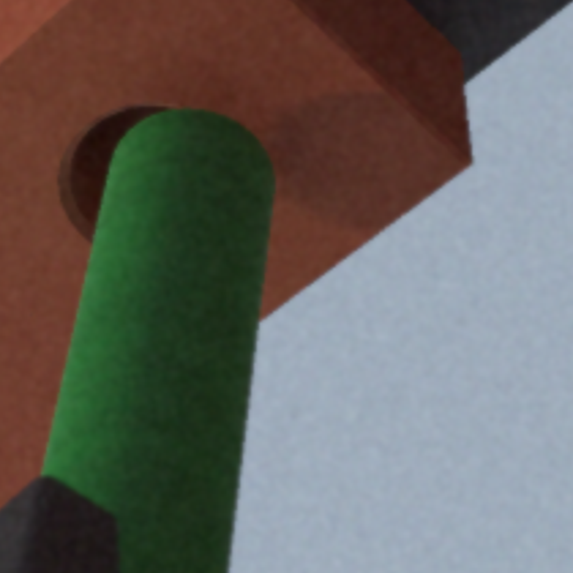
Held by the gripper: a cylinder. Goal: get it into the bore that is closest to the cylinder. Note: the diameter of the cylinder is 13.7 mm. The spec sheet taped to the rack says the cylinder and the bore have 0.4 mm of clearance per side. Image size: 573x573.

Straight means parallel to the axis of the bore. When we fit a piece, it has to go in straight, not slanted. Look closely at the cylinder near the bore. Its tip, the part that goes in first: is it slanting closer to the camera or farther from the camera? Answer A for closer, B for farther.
B
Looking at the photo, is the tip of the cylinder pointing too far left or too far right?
It's pointing too far right.
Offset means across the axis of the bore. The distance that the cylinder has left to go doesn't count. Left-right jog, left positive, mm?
3 mm
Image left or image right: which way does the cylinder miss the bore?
Image right
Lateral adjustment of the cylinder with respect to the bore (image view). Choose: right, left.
Left
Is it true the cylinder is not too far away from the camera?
Yes
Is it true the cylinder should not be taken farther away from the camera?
No
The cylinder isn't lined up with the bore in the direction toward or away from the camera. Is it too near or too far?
Too near
